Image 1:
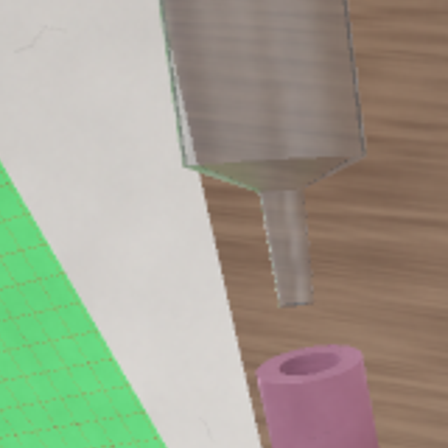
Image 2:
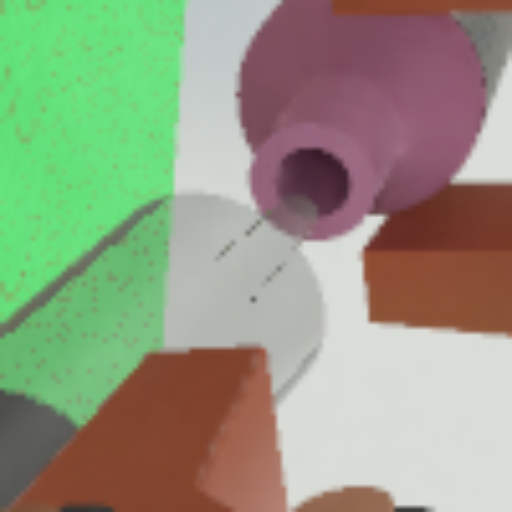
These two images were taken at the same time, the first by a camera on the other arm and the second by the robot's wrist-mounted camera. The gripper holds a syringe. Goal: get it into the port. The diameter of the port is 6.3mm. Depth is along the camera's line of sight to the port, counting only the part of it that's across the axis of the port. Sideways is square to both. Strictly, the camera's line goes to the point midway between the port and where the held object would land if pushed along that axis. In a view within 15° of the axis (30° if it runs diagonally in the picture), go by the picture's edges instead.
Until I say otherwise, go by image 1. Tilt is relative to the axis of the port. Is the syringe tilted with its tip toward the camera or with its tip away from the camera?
It's tilted 11.7° with its tip toward the camera.

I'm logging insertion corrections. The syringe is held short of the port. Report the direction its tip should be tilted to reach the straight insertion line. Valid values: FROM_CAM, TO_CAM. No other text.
FROM_CAM

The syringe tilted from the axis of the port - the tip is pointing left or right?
left

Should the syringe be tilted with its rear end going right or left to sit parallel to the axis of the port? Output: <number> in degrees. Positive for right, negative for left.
-3.3
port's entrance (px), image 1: (310,363)
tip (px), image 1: (296,304)
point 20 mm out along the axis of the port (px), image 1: (274,182)
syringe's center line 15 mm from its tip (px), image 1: (277,161)
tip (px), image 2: (298,213)
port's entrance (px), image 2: (312,182)
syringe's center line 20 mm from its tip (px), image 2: (180,333)
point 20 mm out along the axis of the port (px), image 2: (254,281)
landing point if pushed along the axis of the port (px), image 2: (317,182)
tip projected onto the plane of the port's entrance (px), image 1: (309,364)

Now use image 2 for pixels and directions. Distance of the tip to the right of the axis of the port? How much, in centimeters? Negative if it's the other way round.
0.0

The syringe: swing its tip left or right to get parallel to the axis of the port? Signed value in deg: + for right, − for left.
-8.5
